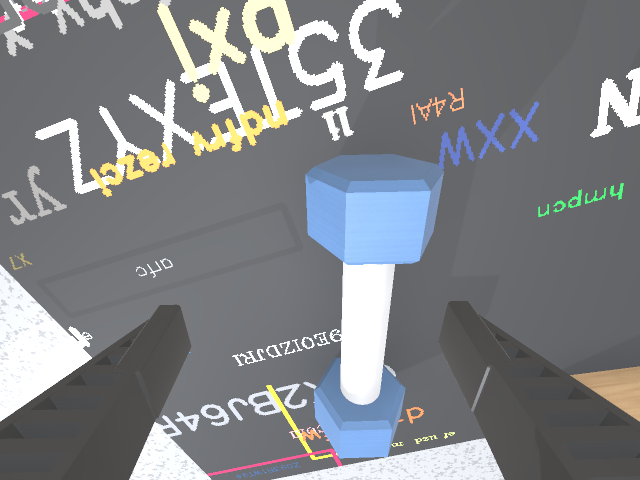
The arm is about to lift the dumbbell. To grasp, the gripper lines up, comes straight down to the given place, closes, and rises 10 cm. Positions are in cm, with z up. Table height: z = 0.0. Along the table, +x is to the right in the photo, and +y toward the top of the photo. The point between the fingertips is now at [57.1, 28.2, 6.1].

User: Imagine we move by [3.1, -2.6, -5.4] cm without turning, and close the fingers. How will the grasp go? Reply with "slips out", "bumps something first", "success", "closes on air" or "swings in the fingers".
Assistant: success

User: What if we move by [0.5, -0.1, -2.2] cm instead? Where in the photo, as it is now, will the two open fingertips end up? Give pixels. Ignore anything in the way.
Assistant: [218, 290] and [433, 288]

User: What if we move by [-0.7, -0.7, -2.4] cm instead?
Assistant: [194, 298] and [402, 295]
